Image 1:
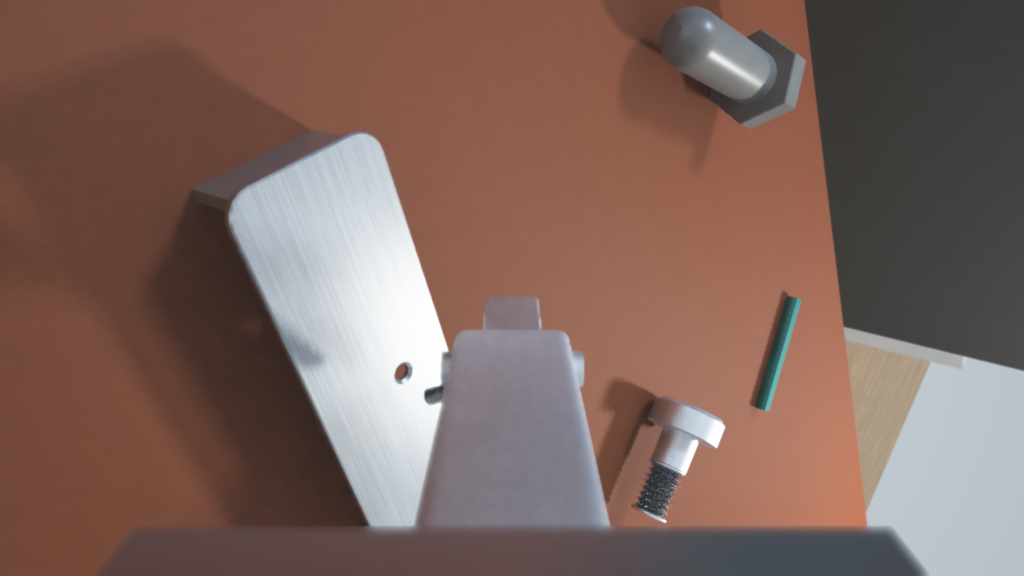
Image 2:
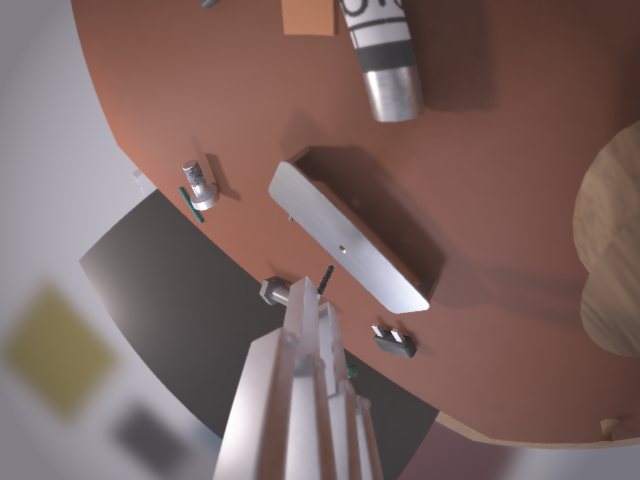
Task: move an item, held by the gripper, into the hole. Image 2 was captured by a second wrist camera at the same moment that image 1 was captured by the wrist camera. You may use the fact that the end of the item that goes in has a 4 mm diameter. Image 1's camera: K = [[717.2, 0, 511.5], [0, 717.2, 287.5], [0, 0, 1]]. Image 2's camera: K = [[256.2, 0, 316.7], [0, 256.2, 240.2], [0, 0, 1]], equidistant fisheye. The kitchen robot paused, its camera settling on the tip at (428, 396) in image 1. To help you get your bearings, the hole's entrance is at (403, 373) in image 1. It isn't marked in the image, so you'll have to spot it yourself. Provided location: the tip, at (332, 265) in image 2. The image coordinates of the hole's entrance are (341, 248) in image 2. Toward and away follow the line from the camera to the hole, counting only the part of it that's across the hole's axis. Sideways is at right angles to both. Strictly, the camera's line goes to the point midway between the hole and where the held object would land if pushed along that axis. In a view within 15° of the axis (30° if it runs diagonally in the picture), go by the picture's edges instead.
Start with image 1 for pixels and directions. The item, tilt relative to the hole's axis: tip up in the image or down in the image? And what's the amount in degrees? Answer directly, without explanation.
down, 31 deg

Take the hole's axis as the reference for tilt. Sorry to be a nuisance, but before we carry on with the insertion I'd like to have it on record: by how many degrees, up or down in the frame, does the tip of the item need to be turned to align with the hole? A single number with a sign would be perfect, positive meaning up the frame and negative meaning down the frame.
+31°

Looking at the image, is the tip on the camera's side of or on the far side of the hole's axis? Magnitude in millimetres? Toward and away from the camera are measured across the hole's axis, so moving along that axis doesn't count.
camera's side, 3 mm

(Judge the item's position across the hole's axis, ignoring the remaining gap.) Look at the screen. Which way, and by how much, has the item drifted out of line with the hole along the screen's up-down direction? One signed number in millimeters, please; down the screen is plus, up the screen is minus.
+2 mm

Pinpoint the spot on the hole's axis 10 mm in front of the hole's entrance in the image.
(431, 386)

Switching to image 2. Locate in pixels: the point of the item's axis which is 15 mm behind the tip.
(319, 291)

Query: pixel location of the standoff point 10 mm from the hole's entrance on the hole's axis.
(331, 261)

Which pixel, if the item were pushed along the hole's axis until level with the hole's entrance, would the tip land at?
(346, 248)

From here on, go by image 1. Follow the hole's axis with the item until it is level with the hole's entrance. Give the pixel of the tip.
(391, 378)

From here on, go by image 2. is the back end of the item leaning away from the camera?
yes

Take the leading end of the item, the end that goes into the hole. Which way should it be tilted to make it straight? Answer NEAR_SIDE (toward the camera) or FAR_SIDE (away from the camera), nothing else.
FAR_SIDE
